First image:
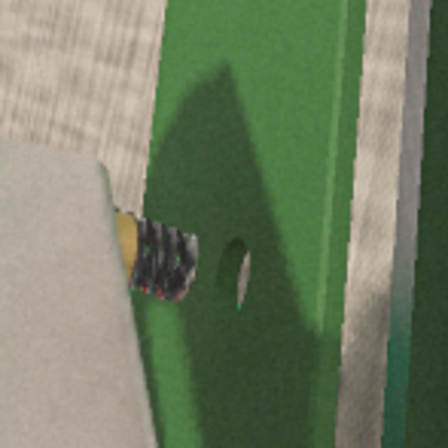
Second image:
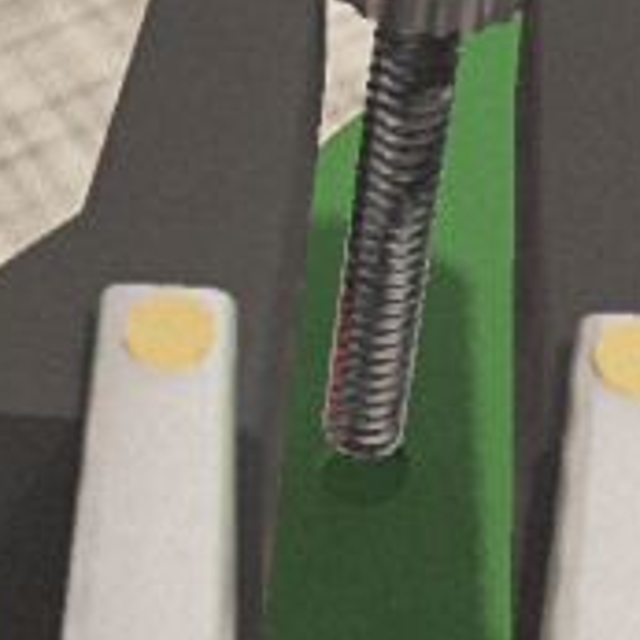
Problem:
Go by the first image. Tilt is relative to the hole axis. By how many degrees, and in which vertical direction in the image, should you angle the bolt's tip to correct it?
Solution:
8° up
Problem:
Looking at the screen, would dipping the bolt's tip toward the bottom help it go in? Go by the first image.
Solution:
No
